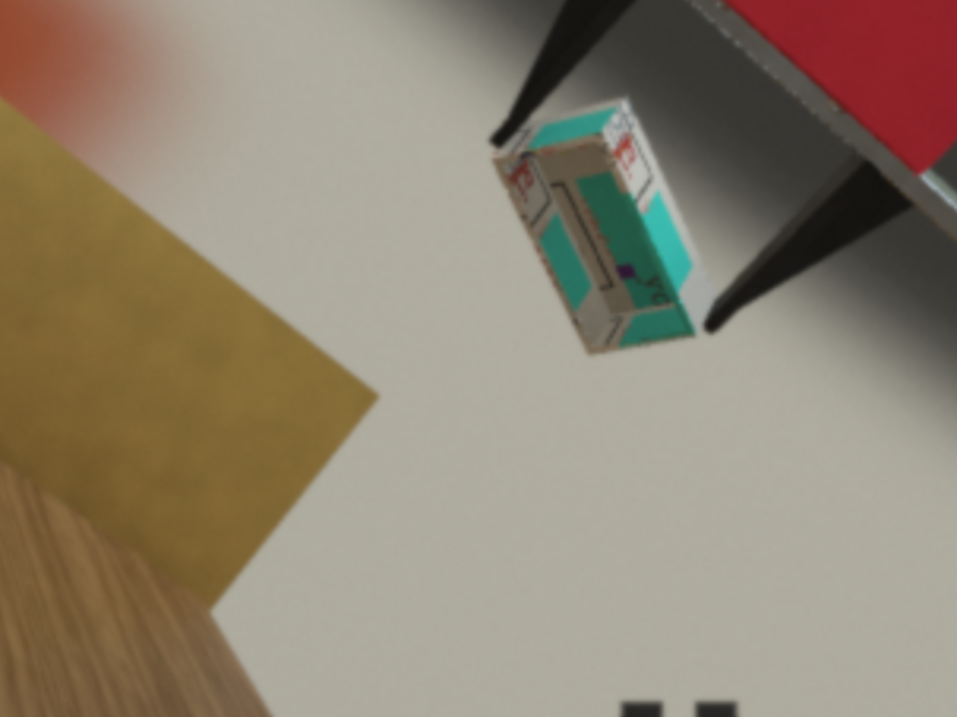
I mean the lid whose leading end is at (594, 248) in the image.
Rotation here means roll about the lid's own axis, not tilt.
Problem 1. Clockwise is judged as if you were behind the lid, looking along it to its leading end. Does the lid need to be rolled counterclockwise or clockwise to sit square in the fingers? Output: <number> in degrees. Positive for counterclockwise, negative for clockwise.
-28

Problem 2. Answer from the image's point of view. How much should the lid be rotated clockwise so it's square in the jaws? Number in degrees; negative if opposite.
-28

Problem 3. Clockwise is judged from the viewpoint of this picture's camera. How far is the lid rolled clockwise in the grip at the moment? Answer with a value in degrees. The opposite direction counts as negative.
28
